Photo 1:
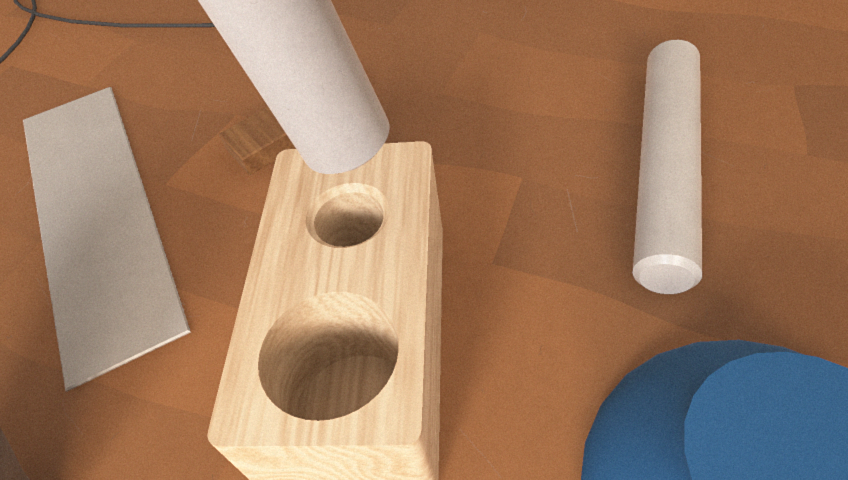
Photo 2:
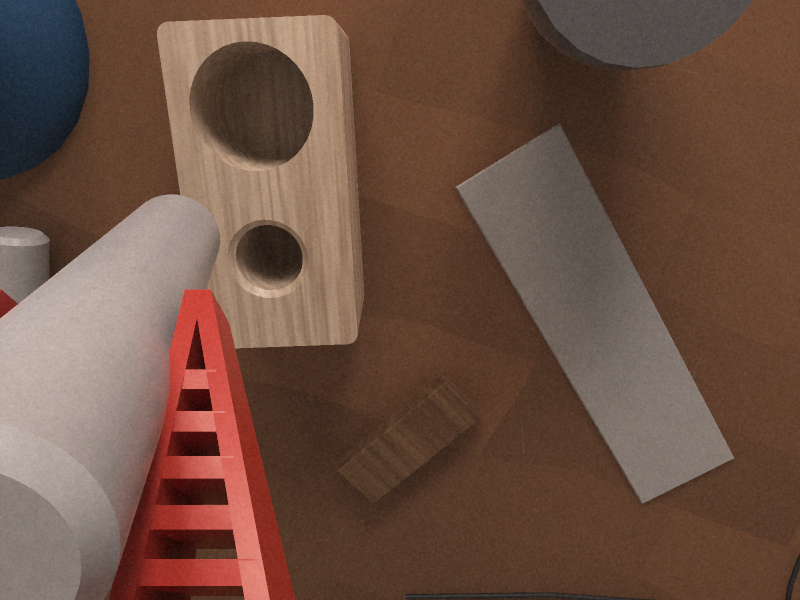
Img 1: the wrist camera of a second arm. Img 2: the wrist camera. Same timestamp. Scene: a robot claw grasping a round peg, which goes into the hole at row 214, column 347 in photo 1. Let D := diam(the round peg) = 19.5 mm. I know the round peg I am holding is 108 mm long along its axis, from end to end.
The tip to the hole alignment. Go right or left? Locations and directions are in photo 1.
left

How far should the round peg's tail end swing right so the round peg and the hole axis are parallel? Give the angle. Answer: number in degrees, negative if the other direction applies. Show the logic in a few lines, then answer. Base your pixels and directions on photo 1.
Tip at [349, 145]
30 mm back along its center line: [281, 26]
If it were straight, that would be at [314, 20]
The difference has a component of 33.2 px left
At about 5.74 px/mm, that's 33.2 / 5.74 = 5.8 mm
Its tail end leans asin(5.8 / 30) = 11° that way, so its tip points right
Final answer: 11

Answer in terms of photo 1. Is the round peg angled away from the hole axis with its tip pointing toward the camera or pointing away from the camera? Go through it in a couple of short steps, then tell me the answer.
If it were straight, the round peg would be seen about 48° from end-on
It's seen about 52° from end-on
Its tail end leans 52 - 48 = 4° away from the camera, so its tip points toward the camera
Final answer: toward

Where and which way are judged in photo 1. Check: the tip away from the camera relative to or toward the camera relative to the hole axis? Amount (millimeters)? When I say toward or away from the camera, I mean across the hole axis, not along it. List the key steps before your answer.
Photo 1: tip at [349, 145], hole at [347, 214]
Photo 2: tip at [176, 236], hole at [268, 259]
Let g be the gap along the axis, d the offset away from photo 1's camera, and s the offset to the right in photo 1
s ≈ 5.3 mm
In photo 1 it looks 13.7 mm out along the axis: 0.67 g + 0.74 d - 0.02 s = 13.7
In photo 2 it looks -19.0 mm across the axis (right is positive): 0.88 d - 0.48 s = -19.0
Solving: g = 41.3 mm, d = -18.7 mm
Final answer: toward, 18.7 mm
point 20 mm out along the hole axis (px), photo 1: [331, 164]
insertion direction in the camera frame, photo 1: [0.11, 0.61, 0.78]
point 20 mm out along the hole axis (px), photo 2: [252, 278]
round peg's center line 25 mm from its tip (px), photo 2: [158, 262]
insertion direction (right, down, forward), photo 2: [0.00, -0.31, 0.95]
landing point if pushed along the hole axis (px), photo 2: [224, 206]
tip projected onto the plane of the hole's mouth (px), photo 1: [381, 259]

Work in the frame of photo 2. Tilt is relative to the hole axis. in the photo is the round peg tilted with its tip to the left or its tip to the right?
left

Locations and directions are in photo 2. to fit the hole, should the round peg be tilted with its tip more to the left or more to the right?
right
